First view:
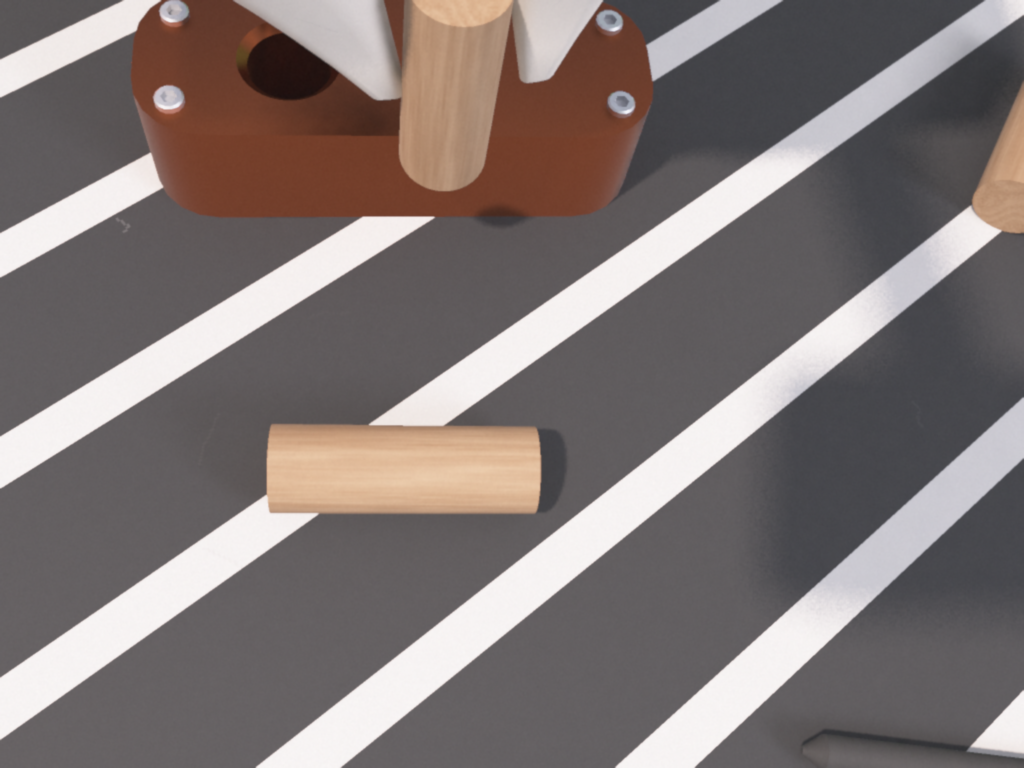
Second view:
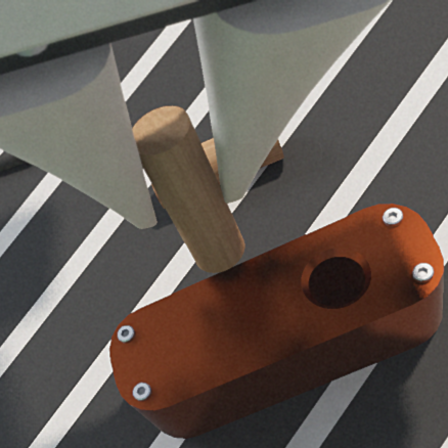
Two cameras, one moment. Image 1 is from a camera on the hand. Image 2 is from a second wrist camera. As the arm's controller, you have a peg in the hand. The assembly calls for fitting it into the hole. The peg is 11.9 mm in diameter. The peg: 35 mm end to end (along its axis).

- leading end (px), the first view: [442, 152]
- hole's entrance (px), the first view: [289, 58]
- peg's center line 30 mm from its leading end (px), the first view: [457, 12]
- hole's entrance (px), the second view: [335, 277]
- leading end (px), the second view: [219, 251]
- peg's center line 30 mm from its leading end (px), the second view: [170, 152]
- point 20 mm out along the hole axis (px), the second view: [321, 222]
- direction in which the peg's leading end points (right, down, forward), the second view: [0.31, 0.44, 0.85]
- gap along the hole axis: 1.8 mm
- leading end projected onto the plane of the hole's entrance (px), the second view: [221, 255]
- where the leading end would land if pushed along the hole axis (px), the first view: [441, 160]

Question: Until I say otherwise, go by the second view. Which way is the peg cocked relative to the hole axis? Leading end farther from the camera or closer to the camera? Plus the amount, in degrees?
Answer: closer, 5°

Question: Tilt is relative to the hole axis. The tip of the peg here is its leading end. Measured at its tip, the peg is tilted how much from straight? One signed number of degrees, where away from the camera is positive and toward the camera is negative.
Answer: -5°

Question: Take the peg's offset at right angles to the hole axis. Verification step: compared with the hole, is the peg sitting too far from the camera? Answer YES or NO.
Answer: YES

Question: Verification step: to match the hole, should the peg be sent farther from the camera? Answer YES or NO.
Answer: NO

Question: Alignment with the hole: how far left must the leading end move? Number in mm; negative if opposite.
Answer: -21.2

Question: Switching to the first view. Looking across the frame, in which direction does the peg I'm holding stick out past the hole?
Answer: To the right.

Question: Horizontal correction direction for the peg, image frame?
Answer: left

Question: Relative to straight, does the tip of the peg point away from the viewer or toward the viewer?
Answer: away

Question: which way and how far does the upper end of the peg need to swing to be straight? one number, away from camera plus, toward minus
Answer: +5°
